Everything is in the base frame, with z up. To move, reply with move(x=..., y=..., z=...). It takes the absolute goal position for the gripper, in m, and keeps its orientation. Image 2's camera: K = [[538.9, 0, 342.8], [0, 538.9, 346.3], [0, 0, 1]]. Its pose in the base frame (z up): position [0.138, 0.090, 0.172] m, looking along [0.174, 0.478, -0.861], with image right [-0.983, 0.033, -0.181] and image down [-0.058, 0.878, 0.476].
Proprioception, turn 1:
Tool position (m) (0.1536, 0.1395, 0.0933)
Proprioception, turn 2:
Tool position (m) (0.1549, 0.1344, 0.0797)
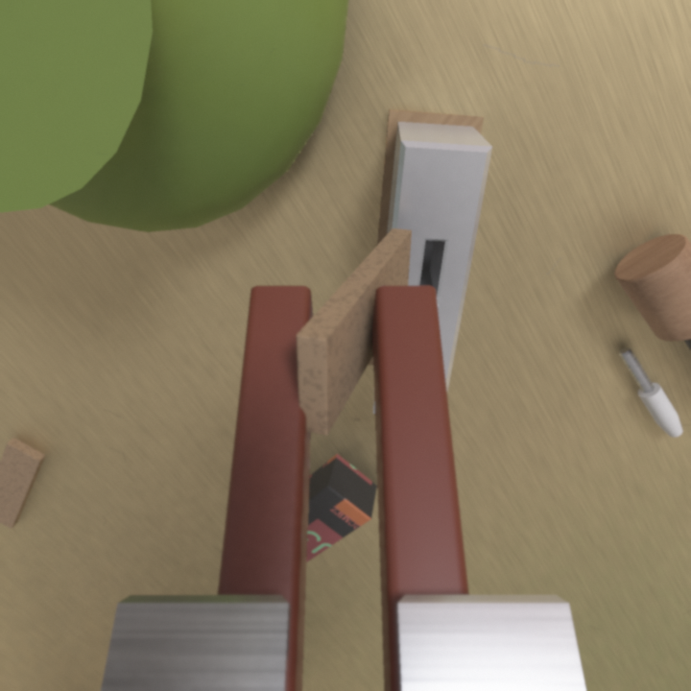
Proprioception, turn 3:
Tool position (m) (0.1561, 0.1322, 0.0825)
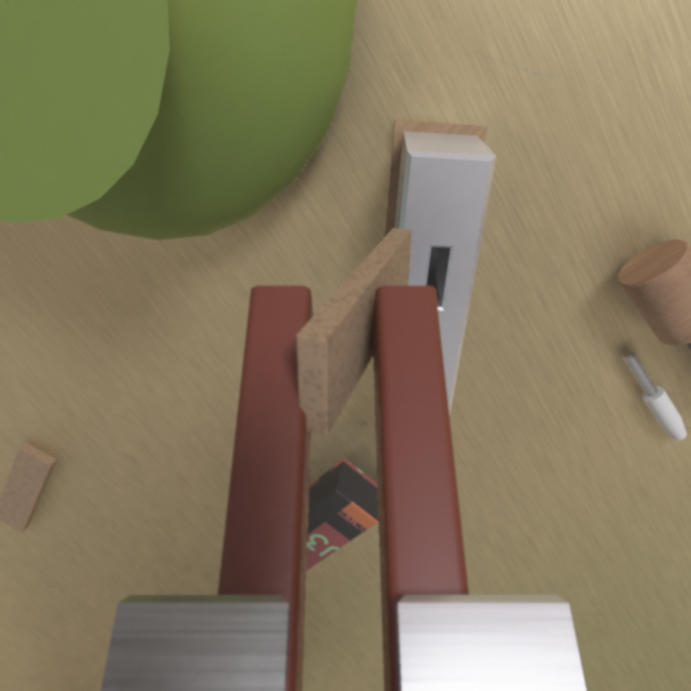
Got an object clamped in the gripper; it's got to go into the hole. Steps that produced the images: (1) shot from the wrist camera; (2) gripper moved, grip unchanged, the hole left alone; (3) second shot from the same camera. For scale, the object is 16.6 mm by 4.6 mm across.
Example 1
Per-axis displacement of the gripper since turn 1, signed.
(0.0025, -0.0073, -0.0108)
